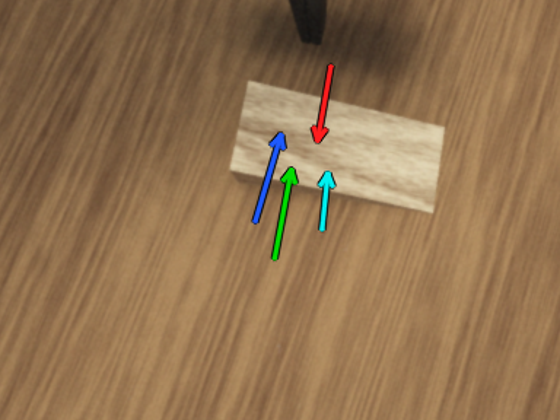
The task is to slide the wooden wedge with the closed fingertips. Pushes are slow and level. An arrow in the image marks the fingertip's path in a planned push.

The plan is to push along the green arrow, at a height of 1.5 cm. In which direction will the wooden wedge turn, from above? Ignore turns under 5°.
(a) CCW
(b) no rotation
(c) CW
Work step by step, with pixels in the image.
The push goes from [274, 258] to [291, 169].
In the image, it goes mostly up.
The center of mass is at [315, 146].
The push's line passes left of the center of mass.
Pushing up, left of the center of mass, turns it clockwise.
Answer: c
